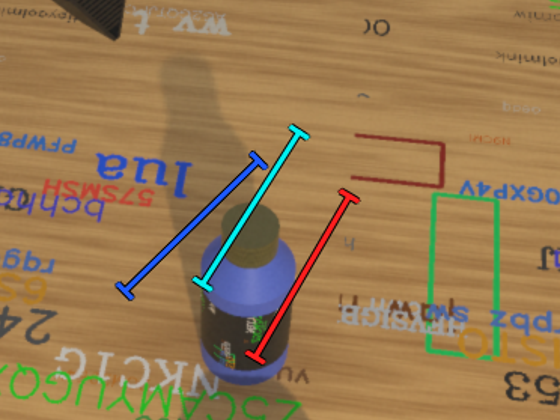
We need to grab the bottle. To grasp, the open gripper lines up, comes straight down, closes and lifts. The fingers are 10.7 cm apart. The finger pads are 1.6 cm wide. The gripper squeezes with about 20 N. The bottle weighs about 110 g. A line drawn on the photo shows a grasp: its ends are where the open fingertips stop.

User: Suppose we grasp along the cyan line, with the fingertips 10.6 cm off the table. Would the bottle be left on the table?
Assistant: No.
